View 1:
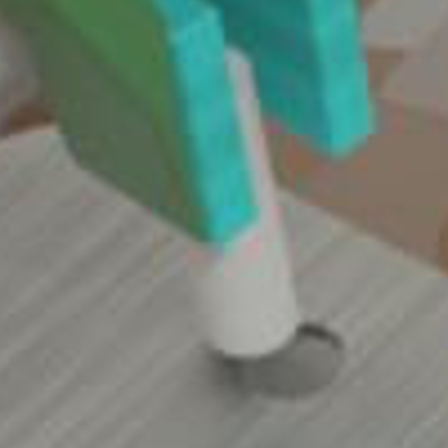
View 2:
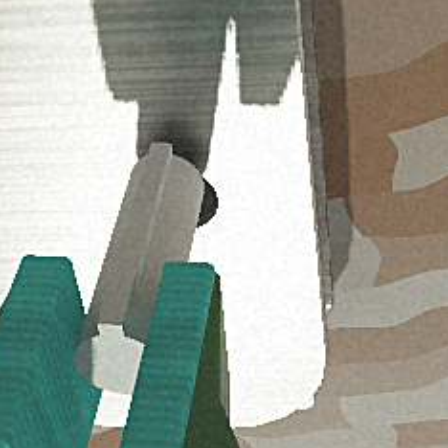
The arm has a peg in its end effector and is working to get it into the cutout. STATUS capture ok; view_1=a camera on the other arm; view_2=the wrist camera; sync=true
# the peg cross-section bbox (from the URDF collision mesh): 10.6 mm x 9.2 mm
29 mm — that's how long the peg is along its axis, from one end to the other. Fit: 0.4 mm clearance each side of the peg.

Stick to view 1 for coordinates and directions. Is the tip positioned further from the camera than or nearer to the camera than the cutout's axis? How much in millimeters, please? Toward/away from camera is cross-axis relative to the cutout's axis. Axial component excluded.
3.4 mm further

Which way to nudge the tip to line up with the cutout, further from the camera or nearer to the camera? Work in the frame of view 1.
Nearer

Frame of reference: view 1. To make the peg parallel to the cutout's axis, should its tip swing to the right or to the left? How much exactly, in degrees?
0.0°

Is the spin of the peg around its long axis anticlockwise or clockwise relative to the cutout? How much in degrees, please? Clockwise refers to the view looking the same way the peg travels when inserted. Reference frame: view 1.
4.2° clockwise

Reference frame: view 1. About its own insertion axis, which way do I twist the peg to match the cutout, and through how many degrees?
Counterclockwise, through 4.2 degrees.

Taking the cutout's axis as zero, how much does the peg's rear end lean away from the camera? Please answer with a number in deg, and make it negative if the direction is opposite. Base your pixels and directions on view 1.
0.0

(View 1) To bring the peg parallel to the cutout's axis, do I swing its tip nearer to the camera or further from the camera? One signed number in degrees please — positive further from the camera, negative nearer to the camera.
0.0
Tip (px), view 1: (249, 320)
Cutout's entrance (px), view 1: (293, 360)
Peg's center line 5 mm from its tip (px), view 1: (241, 282)
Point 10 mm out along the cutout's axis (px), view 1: (278, 284)
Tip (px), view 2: (167, 184)
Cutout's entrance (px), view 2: (179, 199)
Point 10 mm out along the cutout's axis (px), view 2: (166, 252)
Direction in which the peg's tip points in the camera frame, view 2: [0.08, -0.75, 0.66]
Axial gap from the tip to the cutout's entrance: 2.9 mm
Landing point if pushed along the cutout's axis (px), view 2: (170, 169)
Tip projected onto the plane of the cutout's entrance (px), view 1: (254, 342)

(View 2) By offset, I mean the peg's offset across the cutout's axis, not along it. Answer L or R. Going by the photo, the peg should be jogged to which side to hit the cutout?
R

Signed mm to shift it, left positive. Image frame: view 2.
-2.0 mm
